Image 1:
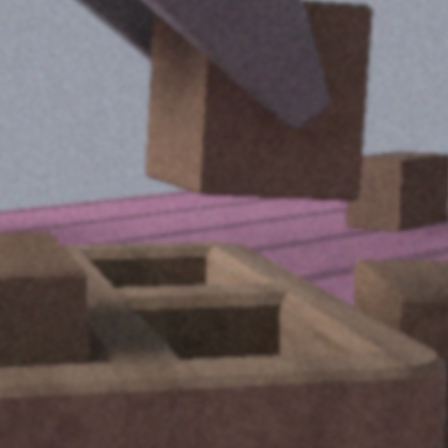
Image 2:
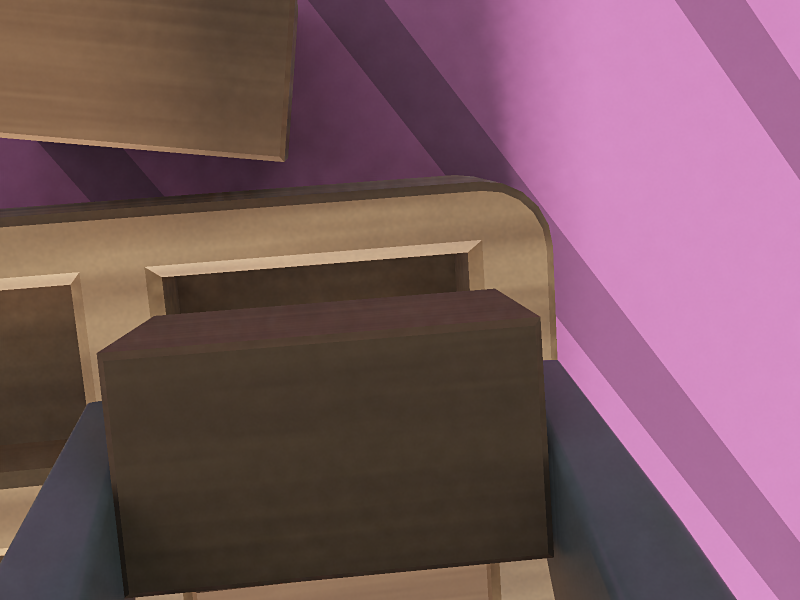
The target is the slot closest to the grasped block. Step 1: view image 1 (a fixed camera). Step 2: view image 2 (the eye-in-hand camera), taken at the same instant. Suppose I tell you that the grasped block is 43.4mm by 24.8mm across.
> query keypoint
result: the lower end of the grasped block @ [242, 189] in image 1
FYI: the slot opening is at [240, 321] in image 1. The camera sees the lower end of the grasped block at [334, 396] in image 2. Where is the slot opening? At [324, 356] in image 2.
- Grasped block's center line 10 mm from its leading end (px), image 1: [246, 128]
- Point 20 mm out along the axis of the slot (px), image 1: [241, 202]
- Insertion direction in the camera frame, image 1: [0.00, 0.99, 0.14]
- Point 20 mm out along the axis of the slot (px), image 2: [327, 391]
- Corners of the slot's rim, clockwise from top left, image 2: [159, 279], [469, 253], [479, 430], [180, 459]
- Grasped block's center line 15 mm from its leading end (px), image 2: [333, 424]
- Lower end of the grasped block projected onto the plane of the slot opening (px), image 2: [330, 357]
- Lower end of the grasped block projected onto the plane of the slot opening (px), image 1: [241, 322]

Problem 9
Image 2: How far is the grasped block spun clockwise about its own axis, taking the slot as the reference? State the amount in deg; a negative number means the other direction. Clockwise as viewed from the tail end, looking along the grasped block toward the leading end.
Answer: 0

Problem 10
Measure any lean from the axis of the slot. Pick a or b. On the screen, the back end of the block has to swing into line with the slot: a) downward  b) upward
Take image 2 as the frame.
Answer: a

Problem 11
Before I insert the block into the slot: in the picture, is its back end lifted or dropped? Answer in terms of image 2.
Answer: Lifted

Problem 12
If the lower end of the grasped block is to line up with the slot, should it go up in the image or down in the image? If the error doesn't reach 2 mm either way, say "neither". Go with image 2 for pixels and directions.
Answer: neither

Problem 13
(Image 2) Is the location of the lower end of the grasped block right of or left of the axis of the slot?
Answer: Right

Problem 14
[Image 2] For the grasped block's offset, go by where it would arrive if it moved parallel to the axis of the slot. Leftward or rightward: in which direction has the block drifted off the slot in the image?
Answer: Rightward
